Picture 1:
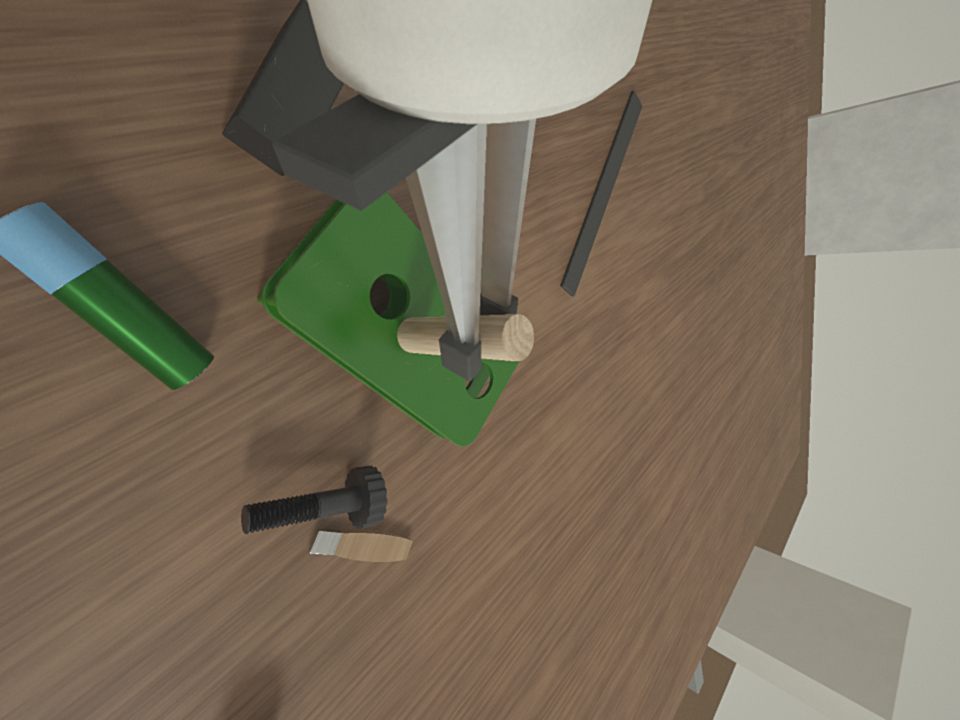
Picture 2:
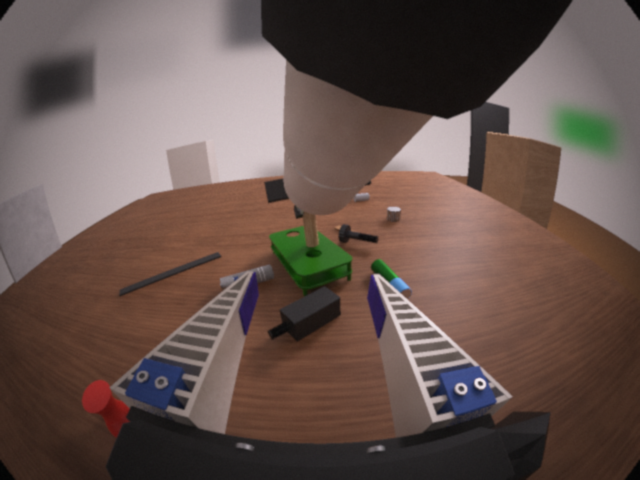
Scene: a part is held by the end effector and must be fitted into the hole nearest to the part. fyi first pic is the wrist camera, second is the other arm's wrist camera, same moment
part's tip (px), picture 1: x=412, y=335
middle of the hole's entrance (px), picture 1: x=390, y=296
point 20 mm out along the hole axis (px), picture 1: x=415, y=297
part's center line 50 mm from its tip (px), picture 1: x=487, y=337
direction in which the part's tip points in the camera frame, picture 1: [-0.67, -0.06, 0.74]
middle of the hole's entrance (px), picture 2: x=313, y=253
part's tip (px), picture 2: x=312, y=243
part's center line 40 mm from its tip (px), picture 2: x=308, y=214
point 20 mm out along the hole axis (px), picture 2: x=312, y=238
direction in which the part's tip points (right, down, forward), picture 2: [0.09, 0.87, 0.48]
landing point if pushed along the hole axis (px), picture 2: x=312, y=246
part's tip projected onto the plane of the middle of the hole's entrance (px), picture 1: x=408, y=334
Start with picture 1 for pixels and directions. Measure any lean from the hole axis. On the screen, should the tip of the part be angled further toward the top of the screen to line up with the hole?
Yes
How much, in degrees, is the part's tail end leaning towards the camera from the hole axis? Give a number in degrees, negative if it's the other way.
-0.2
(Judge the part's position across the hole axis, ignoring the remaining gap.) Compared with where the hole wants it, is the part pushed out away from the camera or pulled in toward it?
Pushed out
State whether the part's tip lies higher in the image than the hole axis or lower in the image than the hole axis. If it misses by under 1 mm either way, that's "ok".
lower
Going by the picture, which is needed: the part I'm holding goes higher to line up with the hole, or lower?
higher
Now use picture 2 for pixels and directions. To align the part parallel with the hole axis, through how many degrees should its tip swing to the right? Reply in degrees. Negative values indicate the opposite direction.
-2.4
